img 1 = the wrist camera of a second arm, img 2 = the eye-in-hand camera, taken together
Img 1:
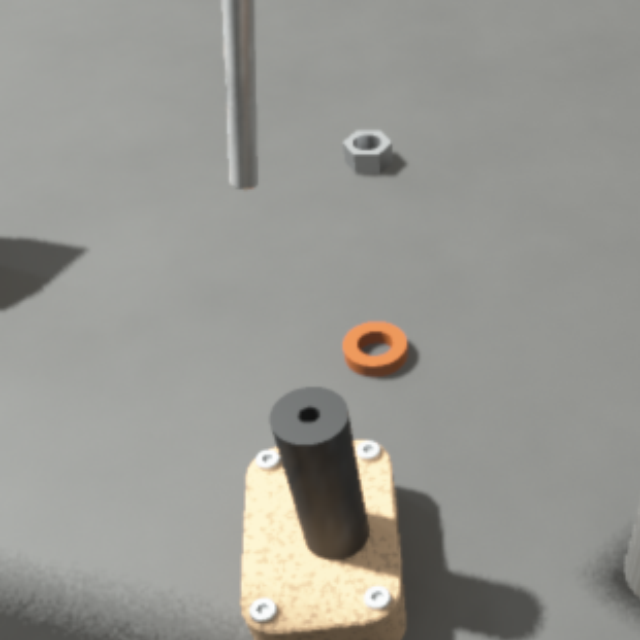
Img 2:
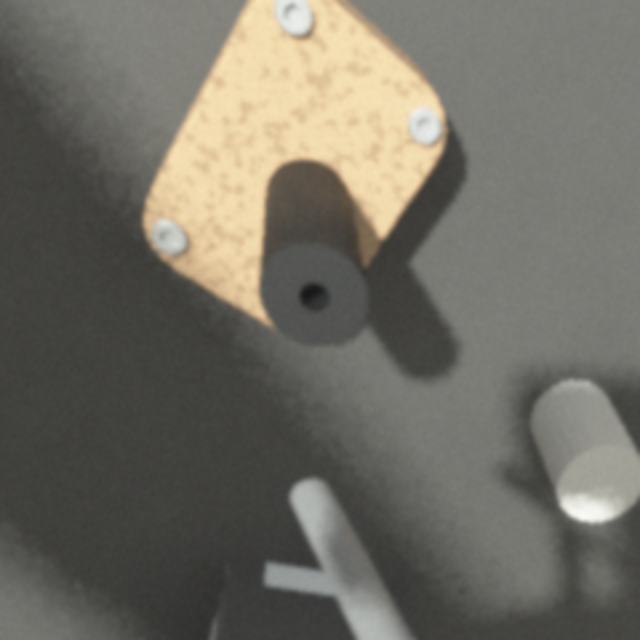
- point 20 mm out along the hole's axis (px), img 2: (317, 357)
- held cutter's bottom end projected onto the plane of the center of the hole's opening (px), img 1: (301, 416)
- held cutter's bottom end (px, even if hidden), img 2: (310, 494)
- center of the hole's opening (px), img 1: (309, 414)
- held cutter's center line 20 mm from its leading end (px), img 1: (239, 44)
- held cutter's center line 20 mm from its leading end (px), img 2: (369, 608)
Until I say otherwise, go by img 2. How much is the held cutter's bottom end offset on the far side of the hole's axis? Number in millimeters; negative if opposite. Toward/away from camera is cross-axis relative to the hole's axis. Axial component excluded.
-1
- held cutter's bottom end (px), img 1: (243, 185)
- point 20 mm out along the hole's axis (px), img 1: (291, 342)
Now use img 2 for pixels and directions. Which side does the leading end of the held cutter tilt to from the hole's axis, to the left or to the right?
left
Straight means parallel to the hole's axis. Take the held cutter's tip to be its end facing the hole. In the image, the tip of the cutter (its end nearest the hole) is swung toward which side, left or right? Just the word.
left
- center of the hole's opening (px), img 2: (314, 297)
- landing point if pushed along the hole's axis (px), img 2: (304, 292)
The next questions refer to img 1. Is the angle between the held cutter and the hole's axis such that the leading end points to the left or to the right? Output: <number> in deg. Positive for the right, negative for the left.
-11
